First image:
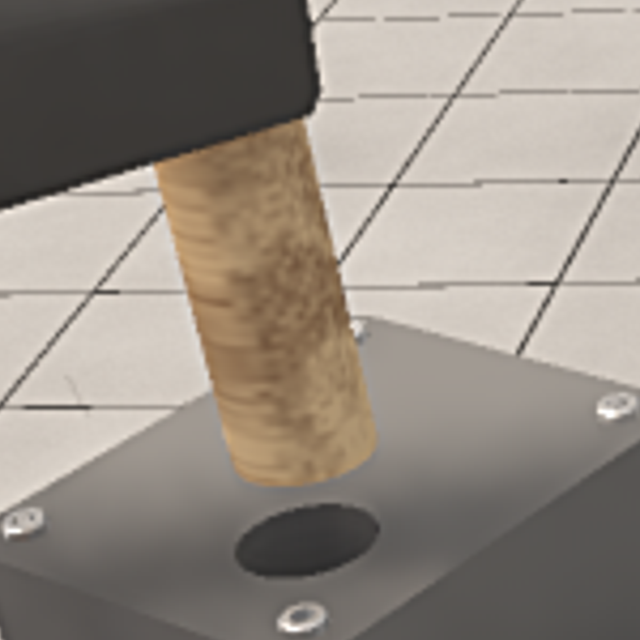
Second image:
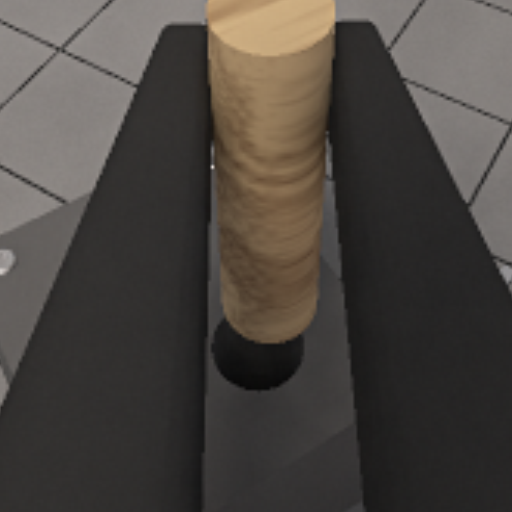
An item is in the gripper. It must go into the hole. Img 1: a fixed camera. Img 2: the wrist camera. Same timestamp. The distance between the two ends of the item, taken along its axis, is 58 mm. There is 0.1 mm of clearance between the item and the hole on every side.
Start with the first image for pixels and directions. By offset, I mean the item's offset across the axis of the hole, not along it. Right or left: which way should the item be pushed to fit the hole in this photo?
It should be pushed to the left.

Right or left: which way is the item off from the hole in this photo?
It's off to the right.

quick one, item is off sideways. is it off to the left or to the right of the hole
to the right

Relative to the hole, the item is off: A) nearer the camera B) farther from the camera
A

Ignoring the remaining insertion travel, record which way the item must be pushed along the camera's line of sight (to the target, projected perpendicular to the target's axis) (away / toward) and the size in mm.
Away, 1.6 mm

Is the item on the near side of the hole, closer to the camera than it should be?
Yes
